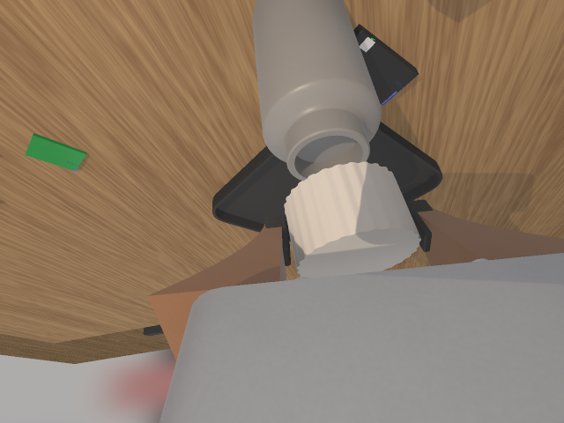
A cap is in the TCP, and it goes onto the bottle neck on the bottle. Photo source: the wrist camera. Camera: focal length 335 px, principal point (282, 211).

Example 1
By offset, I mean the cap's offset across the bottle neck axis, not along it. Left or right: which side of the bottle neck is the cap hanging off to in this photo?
right
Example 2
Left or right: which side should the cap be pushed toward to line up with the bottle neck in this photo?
left
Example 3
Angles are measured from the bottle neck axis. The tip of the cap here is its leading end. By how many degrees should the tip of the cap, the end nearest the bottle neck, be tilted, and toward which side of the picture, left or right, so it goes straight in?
4° to the right
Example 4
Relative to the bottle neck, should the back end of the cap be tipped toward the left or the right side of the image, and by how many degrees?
Toward the left side, 4 degrees
